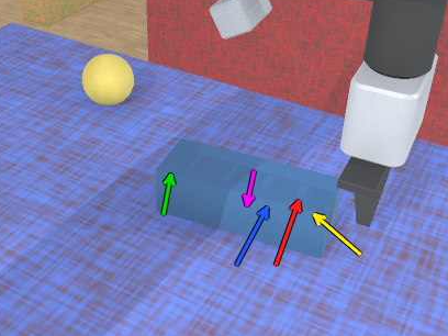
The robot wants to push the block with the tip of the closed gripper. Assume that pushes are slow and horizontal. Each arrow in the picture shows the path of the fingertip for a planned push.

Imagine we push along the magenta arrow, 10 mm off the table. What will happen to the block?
It slides along with almost no turn.
